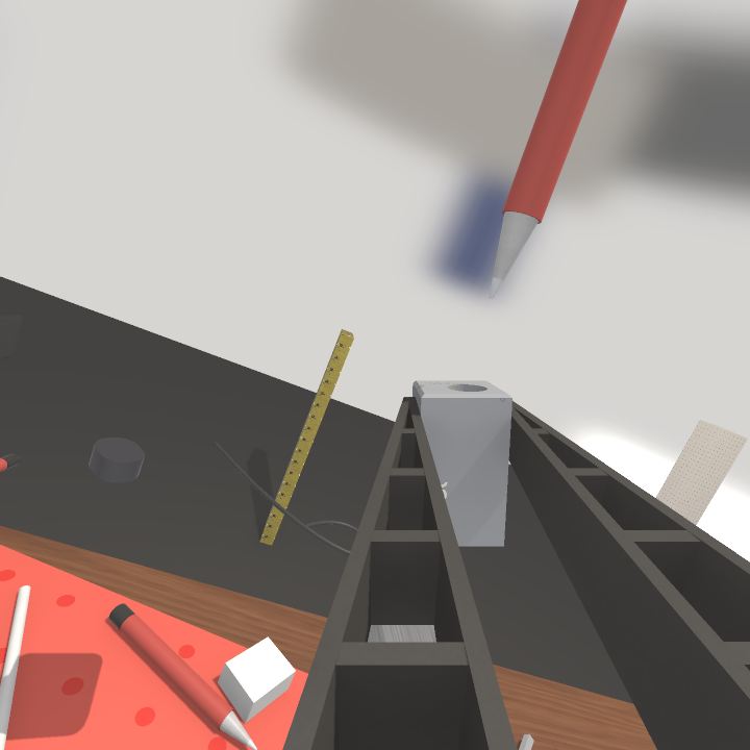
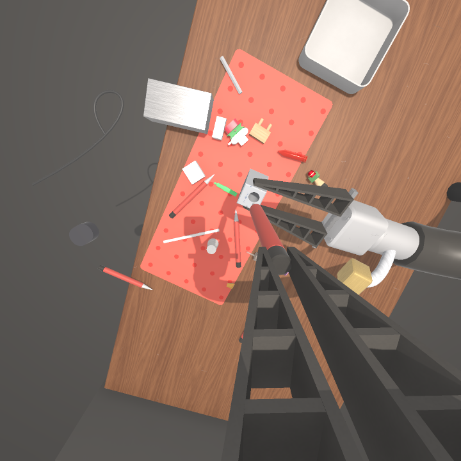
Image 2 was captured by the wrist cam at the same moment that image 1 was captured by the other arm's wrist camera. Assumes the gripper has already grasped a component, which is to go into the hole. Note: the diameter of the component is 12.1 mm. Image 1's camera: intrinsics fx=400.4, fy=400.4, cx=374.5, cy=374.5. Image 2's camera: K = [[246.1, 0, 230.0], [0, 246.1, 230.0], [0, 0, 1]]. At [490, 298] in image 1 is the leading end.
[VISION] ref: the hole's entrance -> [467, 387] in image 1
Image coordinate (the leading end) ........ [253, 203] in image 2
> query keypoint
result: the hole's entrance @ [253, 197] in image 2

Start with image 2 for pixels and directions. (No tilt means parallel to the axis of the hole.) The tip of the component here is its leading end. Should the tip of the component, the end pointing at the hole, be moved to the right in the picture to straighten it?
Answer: Yes
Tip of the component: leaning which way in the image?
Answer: Left
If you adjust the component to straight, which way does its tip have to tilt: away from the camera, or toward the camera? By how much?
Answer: Toward the camera, 16 degrees
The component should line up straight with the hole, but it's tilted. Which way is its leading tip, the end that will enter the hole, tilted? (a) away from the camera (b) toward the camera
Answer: a
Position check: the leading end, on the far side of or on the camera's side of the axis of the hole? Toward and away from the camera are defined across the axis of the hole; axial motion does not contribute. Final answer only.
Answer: camera's side
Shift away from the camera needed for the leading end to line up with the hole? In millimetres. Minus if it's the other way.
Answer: 6.8
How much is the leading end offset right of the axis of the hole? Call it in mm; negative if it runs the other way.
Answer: 0.5
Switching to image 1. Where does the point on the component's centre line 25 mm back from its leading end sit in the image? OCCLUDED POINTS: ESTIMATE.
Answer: [520, 219]
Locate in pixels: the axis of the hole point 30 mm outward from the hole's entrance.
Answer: [470, 295]
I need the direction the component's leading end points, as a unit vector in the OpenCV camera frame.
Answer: [-0.29, 0.93, 0.24]
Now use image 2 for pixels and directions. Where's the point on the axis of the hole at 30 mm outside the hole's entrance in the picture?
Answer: [251, 209]
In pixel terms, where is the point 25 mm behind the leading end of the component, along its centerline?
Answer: [255, 210]
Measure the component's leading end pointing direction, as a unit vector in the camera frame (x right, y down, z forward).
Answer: [-0.02, -0.34, 0.94]
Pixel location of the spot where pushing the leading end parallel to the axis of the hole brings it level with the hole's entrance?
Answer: [255, 192]
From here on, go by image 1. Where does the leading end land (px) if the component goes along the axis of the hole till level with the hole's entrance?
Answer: [486, 387]
